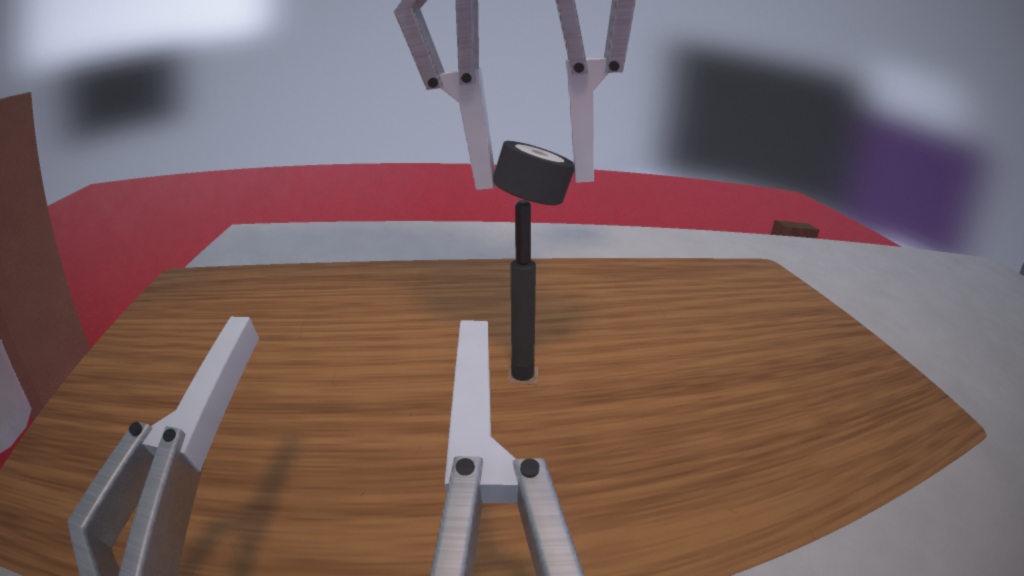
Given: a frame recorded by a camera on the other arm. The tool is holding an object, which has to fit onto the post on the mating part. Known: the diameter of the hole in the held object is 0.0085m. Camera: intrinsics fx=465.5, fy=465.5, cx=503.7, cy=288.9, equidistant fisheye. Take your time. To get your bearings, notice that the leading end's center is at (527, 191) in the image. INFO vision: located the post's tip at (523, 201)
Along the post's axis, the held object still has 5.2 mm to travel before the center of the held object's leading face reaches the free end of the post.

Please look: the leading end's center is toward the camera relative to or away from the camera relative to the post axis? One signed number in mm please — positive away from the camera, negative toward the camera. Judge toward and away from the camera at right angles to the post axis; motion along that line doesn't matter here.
0

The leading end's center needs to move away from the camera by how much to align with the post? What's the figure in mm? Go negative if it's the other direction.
0

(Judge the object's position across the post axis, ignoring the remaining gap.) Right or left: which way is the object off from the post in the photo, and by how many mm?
Right, 2 mm

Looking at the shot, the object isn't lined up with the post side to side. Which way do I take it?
Left

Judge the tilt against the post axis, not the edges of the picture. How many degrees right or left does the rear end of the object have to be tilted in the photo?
18° left.

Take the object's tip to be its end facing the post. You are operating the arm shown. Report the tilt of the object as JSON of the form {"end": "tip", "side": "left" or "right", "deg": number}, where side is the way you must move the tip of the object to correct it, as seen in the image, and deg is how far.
{"end": "tip", "side": "right", "deg": 18}

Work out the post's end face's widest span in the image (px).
10

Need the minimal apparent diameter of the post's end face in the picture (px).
3

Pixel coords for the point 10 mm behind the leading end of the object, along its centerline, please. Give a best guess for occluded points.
(533, 171)

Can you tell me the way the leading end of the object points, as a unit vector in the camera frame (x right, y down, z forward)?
[-0.29, 0.85, 0.44]

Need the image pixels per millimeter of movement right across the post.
2.1

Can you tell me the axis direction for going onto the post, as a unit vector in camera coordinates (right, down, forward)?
[0.02, 0.90, 0.44]

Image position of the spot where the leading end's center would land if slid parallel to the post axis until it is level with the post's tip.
(527, 201)

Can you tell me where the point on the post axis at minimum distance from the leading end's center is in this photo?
(523, 190)

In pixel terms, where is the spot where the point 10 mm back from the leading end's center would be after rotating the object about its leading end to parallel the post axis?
(527, 170)
